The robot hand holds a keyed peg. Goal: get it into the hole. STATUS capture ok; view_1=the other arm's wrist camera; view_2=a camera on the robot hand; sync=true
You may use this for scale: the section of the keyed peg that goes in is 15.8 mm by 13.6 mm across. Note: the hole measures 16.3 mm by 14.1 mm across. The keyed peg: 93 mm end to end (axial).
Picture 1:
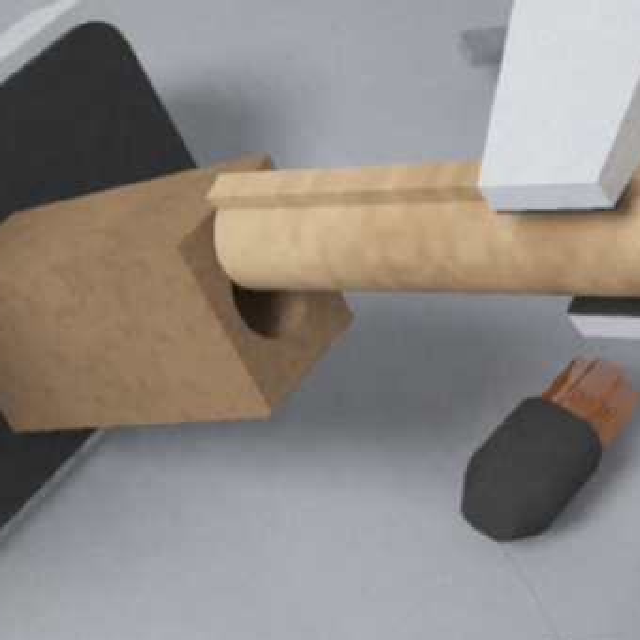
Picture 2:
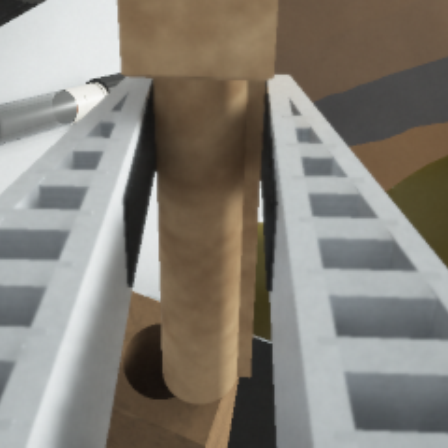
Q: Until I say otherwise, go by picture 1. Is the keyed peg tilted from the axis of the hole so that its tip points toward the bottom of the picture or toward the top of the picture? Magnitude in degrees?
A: 7° up
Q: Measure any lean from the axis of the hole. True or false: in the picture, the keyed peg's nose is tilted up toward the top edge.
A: True
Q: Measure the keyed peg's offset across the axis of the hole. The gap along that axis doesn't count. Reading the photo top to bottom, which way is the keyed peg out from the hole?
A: Toward the top
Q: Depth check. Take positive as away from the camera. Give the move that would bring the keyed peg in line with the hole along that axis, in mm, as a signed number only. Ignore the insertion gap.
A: +4
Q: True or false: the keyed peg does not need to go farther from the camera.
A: False
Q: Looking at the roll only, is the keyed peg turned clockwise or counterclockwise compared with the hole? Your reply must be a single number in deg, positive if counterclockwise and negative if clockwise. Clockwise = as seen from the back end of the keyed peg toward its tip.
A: 18
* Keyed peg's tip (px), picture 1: (252, 233)
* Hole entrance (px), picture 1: (270, 283)
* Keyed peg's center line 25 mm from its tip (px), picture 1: (410, 230)
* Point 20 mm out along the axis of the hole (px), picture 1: (392, 265)
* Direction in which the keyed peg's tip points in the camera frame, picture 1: [-0.68, -0.09, 0.73]
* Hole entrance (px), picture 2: (161, 359)
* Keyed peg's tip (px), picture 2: (200, 367)
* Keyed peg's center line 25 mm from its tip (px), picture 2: (200, 262)
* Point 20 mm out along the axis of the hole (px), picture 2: (166, 288)
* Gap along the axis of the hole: 0.002 m
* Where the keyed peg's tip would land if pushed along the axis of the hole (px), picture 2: (199, 373)
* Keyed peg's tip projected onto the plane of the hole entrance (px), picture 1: (242, 235)
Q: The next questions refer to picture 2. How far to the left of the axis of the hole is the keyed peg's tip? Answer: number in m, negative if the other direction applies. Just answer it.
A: -0.007
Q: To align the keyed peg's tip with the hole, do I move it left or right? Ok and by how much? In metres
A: 0.007 m left
